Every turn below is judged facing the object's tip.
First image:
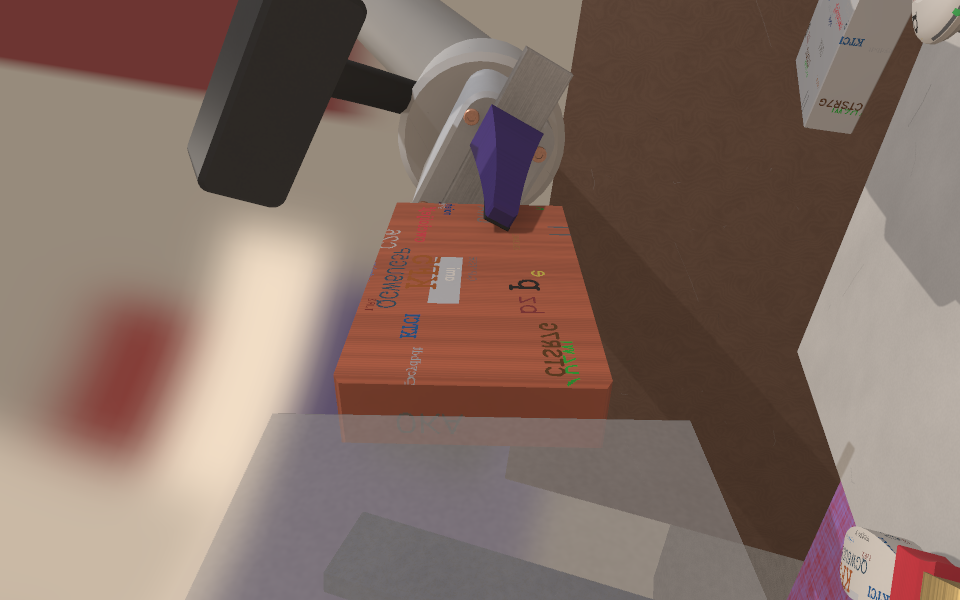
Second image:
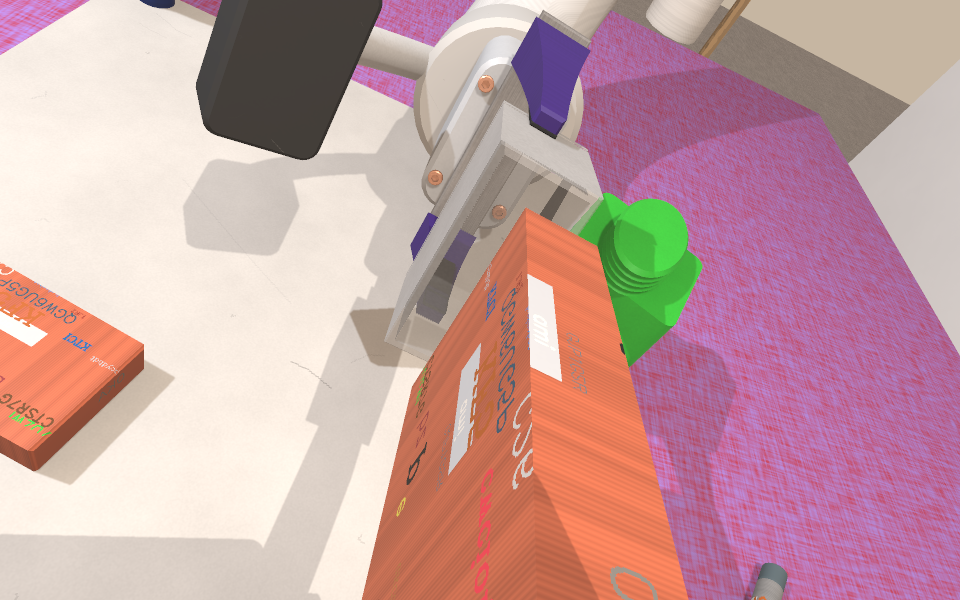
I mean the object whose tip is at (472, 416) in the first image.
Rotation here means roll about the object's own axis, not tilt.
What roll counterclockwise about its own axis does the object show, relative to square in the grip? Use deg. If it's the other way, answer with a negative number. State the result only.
28
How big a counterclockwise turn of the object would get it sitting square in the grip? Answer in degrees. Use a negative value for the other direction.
-28
